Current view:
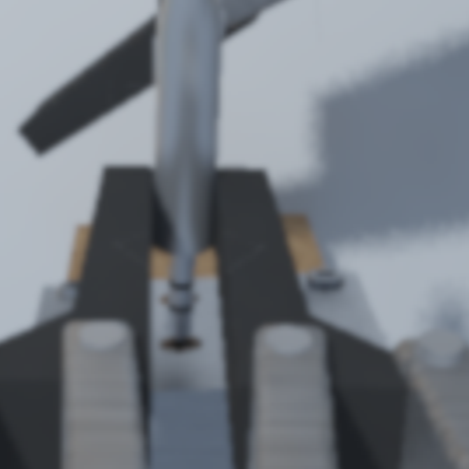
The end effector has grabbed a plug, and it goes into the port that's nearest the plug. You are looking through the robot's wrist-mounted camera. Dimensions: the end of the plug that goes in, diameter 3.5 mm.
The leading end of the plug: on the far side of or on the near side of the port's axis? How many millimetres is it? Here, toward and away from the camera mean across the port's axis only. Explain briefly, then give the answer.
Tip at (179, 334), port at (180, 344)
Gap along the axis ≈ 2.8 mm
Pushed straight in, it lands at (180, 353)
Its miss has a component of 9.4 px to the near side
Scale that way ≈ 2.83 px/mm
Offset = 9.4 / 2.83 = 3.3 mm
Answer: Near side, 3.3 mm

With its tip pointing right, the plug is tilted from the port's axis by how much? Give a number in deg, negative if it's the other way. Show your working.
Tip at (179, 334)
30 mm back along its center line: (186, 130)
If it were straight, that would be at (169, 118)
The difference has a component of 16.5 px right
At about 7.71 px/mm, that's 16.5 / 7.71 = 2.1 mm
Its rear end leans asin(2.1 / 30) = 4° that way, so its tip points left
Answer: -4

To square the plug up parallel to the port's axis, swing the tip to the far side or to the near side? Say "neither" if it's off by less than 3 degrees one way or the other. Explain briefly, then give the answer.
If it were straight, the plug would be seen about 68° from end-on
It's seen about 59° from end-on
Its rear end leans 68 - 59 = 9° to the near side, so its tip points to the far side
Answer: Near side
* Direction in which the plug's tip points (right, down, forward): [-0.02, 0.93, 0.35]
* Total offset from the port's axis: 3.3 mm
